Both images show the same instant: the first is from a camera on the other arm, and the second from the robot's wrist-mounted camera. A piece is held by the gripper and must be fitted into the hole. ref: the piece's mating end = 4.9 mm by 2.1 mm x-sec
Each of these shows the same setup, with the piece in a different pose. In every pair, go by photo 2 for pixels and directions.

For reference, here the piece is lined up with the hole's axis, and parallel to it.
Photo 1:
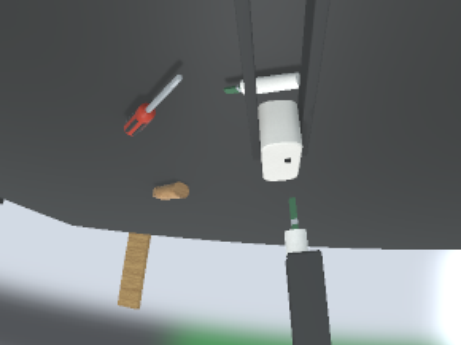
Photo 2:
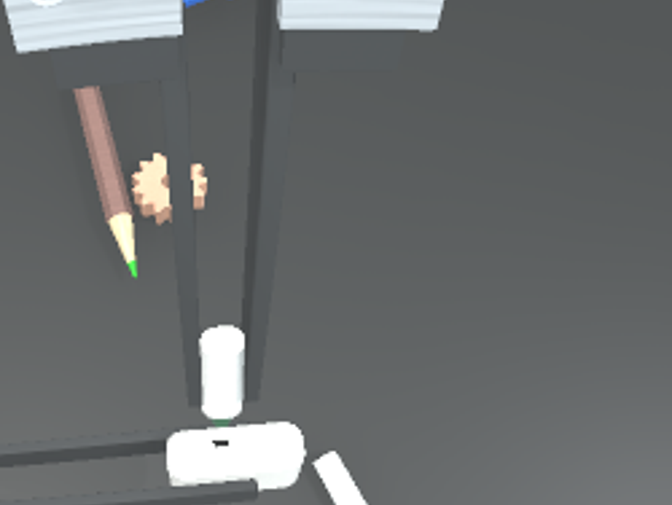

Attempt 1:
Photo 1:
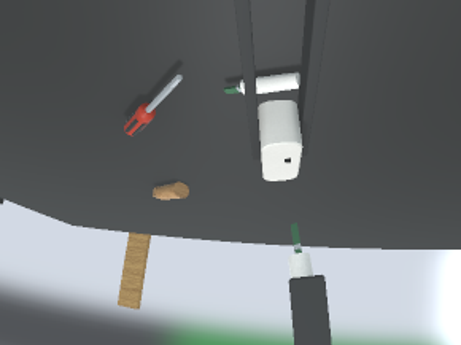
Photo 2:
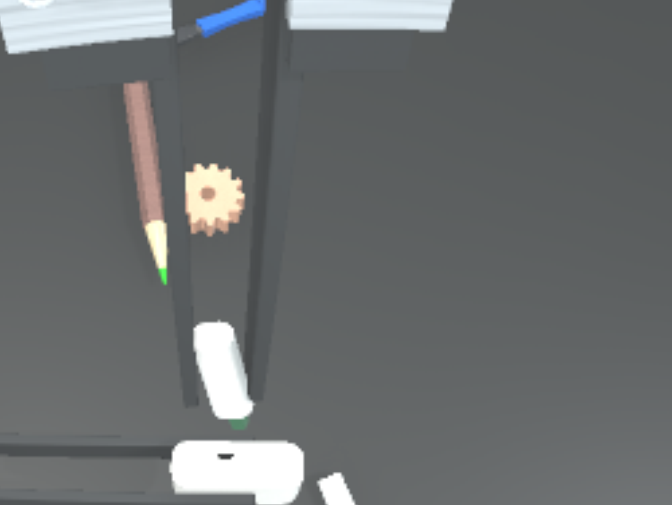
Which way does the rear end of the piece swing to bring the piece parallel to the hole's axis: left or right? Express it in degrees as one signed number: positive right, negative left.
+9
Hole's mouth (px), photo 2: (225, 456)
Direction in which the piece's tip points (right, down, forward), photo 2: [0.17, 0.47, 0.86]

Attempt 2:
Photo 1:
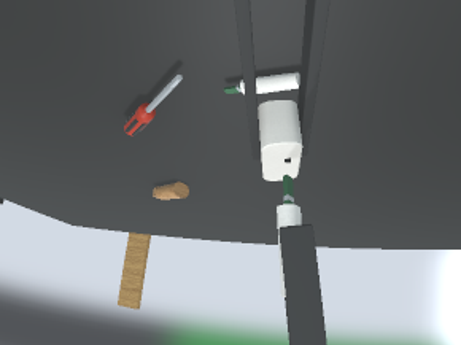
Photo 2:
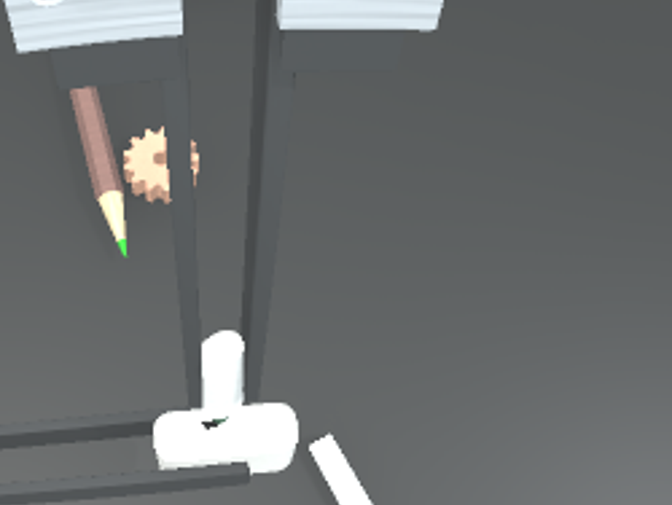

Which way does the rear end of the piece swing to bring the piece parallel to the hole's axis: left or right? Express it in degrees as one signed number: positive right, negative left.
+1

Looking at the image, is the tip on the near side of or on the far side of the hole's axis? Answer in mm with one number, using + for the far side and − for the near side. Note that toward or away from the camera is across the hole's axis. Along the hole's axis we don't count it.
0
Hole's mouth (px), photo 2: (211, 424)
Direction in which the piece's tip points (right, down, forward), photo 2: [0.03, 0.37, 0.93]

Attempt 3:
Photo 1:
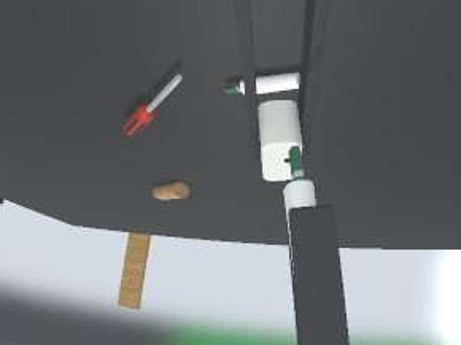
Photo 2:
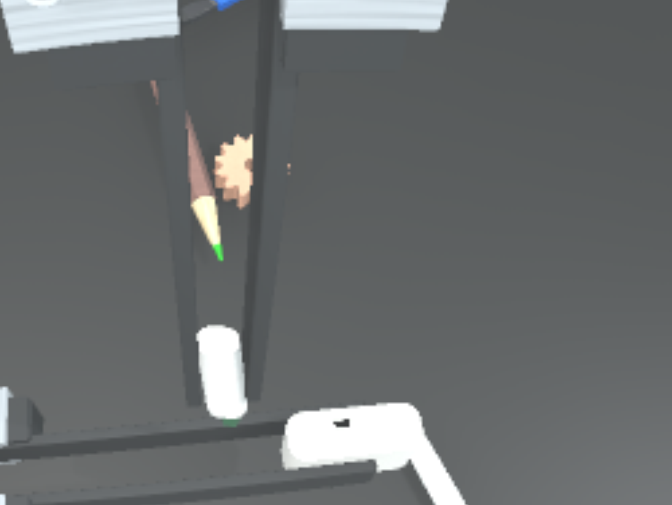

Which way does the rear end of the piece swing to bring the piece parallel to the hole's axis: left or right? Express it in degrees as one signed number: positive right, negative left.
+4

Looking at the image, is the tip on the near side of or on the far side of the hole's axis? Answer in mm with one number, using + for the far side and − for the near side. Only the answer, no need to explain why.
-10
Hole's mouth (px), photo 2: (342, 423)
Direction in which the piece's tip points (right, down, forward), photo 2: [0.09, 0.43, 0.90]

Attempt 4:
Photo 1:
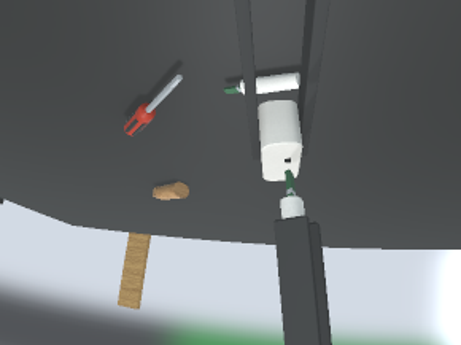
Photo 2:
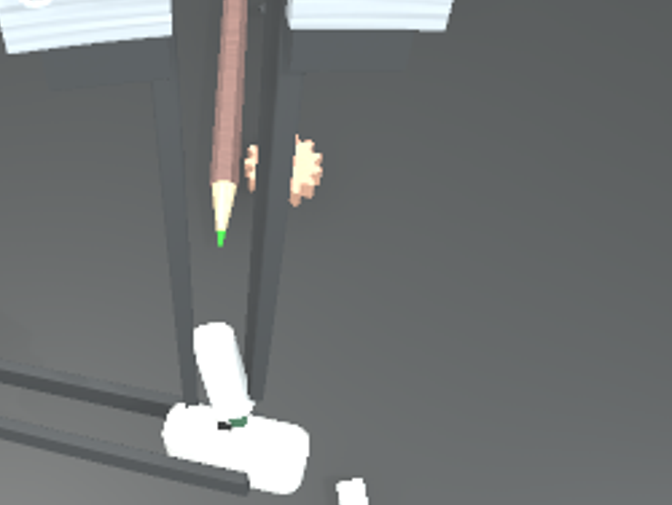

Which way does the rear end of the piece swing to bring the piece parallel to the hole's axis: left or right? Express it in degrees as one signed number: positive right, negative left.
+7

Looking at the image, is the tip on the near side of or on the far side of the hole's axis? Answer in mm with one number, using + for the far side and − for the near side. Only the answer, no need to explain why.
-1
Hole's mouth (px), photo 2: (224, 426)
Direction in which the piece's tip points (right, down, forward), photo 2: [0.17, 0.46, 0.87]
